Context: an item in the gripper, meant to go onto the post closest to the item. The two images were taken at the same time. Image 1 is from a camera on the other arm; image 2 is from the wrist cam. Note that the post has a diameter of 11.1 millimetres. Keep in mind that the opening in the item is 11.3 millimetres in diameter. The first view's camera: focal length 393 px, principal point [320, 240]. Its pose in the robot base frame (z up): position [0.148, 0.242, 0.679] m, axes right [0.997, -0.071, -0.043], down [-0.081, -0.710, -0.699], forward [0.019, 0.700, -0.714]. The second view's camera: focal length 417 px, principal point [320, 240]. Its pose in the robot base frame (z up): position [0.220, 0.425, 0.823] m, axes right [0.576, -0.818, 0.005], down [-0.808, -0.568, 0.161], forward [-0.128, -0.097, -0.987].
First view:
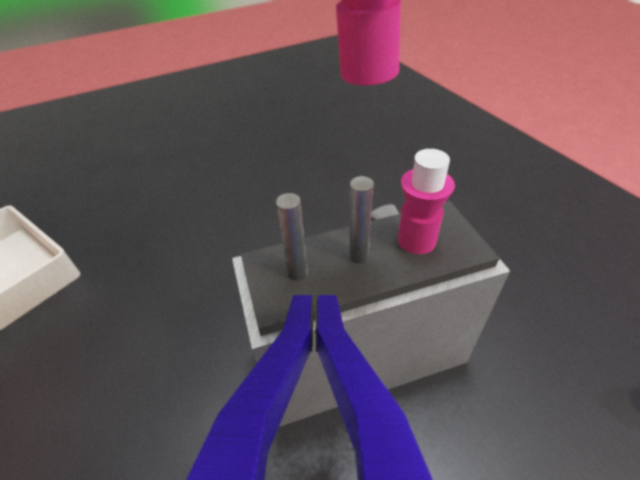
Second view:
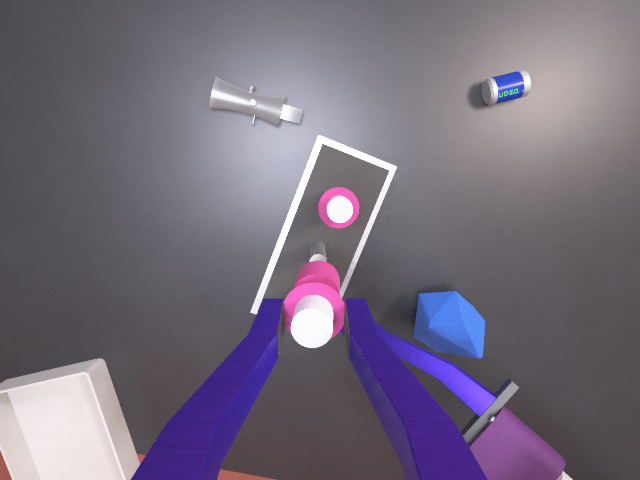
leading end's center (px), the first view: [369, 72]
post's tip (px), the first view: [361, 183]
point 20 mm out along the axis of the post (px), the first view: [363, 147]
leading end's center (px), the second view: [318, 281]
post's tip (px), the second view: [318, 262]
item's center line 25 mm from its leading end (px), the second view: [315, 298]
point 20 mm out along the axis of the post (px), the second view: [318, 269]
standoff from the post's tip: 52.6 mm
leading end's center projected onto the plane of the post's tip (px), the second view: [318, 259]
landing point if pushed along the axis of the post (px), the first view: [364, 182]
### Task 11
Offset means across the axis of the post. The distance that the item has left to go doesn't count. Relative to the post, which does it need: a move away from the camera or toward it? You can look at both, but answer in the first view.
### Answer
toward
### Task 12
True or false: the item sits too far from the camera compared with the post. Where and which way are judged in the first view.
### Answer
True
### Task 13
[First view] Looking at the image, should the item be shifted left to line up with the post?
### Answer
Yes
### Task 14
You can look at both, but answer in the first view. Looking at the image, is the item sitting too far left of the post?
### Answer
No
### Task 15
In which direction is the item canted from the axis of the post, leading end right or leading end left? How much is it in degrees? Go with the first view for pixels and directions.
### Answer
4 deg right
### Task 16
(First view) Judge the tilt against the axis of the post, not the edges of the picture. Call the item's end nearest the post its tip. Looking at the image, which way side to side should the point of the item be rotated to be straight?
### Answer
Left
